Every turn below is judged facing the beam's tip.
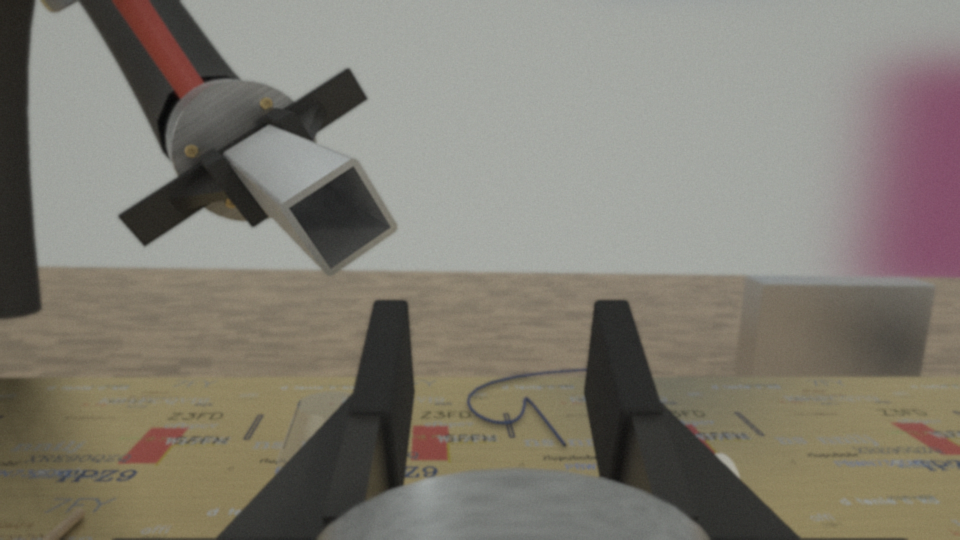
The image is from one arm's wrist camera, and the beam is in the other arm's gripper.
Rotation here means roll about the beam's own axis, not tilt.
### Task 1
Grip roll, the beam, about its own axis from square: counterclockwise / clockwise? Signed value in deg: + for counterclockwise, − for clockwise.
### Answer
-1
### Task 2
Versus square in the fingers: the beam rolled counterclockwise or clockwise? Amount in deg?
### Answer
1° clockwise
